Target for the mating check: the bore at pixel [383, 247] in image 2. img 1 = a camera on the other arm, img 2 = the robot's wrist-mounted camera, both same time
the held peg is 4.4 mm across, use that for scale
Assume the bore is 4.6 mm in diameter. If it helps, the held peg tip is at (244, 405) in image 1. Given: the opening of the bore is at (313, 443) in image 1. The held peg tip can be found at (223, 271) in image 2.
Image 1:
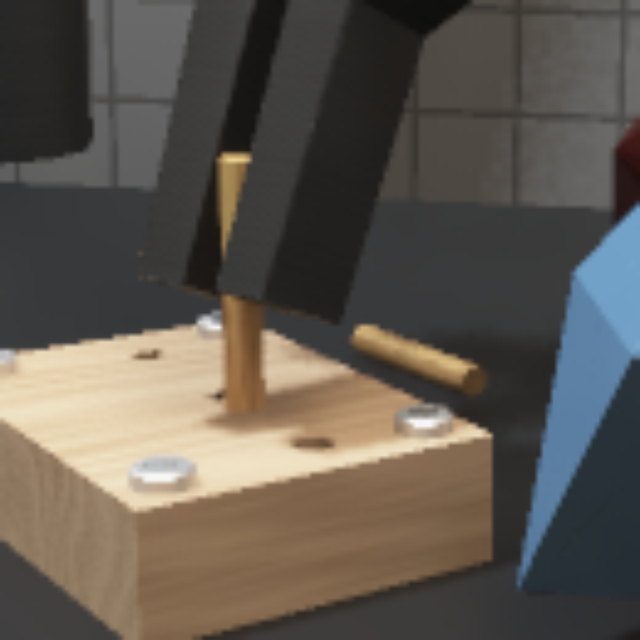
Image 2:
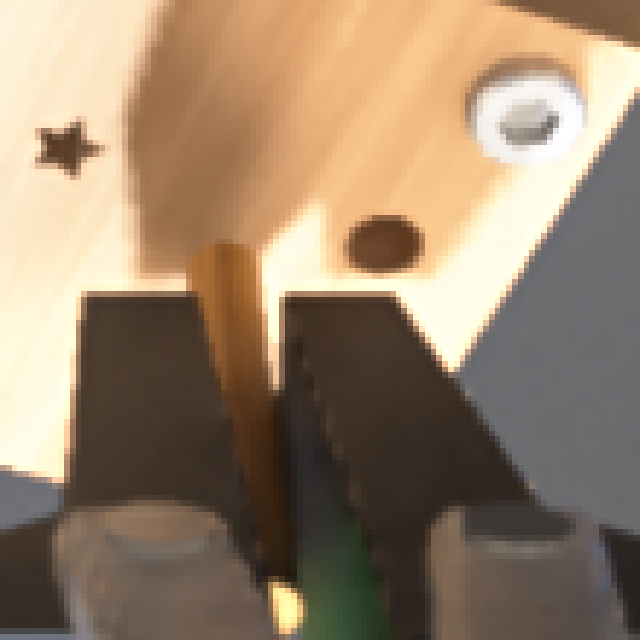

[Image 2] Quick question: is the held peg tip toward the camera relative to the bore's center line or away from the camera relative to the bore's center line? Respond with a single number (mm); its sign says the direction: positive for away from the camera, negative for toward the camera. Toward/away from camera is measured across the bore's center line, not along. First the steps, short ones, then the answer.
Image 2: leading end at (223, 271), bore at (383, 247)
Image 1: leading end at (244, 405), bore at (313, 443)
Let g be the gap along the axis, d the offset away from image 2's camera, and s the offset to the right in image 2
s ≈ -9.4 mm
In image 2 it looks -0.2 mm out along the axis: 0.64 g + 0.77 d + 0.03 s = -0.2
In image 1 it looks 4.2 mm out along the axis: 0.95 g - 0.28 d - 0.16 s = 4.2
Solving: g = 2.3 mm, d = -1.8 mm
So: -1.8
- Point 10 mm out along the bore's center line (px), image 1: (312, 353)
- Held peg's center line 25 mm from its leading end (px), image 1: (240, 181)
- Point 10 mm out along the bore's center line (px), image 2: (402, 358)
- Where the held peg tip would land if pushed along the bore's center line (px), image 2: (221, 245)
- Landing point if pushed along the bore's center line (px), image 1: (245, 426)
